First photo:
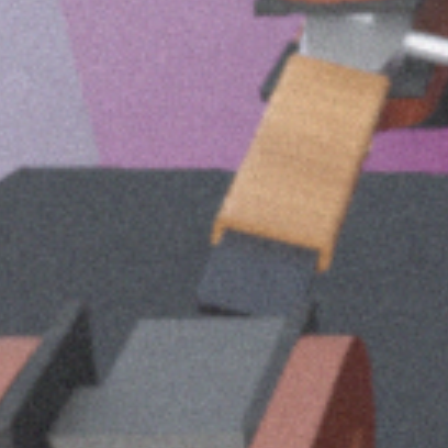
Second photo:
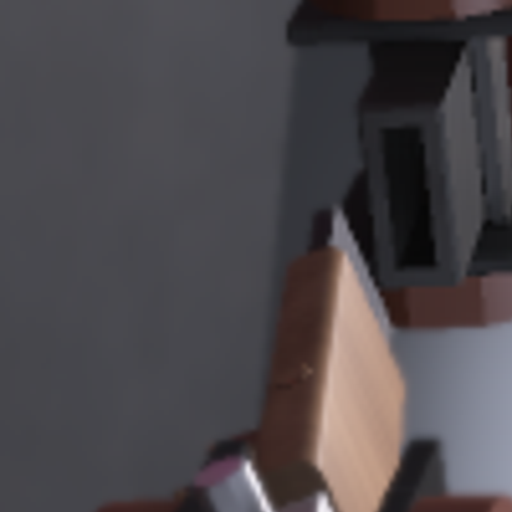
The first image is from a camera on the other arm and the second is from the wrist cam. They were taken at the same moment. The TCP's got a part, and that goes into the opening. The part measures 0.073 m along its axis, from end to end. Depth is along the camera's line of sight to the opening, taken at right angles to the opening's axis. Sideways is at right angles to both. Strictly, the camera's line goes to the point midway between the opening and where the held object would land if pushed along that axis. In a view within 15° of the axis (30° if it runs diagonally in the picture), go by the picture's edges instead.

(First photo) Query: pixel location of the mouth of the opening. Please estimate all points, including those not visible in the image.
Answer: (224, 346)
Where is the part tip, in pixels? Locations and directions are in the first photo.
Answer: (242, 317)
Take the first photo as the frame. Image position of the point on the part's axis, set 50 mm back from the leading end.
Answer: (340, 72)
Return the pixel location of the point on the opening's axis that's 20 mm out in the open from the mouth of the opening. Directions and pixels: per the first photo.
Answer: (267, 250)
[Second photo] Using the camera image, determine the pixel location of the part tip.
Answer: (353, 262)
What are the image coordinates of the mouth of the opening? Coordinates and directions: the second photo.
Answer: (408, 198)
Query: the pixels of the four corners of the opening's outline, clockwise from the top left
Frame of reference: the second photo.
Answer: (379, 127), (421, 125), (437, 268), (395, 270)
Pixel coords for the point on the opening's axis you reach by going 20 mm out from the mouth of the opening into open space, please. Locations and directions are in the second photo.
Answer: (365, 308)
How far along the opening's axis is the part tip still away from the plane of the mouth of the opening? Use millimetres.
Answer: 10.2 mm
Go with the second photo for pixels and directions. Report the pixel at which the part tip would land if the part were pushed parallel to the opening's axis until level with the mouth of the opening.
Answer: (376, 208)
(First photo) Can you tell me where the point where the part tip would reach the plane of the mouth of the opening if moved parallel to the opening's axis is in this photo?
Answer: (219, 370)
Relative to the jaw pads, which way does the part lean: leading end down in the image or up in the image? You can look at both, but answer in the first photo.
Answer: down
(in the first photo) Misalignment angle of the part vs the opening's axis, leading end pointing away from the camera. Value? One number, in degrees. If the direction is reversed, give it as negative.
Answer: 8
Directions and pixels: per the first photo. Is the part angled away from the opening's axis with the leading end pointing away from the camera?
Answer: yes
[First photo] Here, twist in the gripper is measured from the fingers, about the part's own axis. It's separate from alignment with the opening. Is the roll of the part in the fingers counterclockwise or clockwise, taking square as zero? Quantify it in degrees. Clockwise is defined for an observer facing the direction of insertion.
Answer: counterclockwise, 17°
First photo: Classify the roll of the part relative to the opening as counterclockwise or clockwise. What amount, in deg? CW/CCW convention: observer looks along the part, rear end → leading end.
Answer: counterclockwise, 16°
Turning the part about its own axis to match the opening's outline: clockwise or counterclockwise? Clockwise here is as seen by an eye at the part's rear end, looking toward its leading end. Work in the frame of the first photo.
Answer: clockwise
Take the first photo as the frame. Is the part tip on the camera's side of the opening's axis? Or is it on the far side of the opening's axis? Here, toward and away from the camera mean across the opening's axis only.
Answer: far side
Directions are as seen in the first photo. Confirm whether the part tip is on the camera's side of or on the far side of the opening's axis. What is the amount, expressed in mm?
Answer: far side, 2.6 mm
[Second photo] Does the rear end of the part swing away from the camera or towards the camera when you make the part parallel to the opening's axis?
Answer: away
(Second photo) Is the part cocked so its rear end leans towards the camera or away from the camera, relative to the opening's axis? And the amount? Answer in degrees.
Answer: towards, 5°
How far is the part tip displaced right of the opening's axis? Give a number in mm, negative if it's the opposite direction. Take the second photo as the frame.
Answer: -2.0
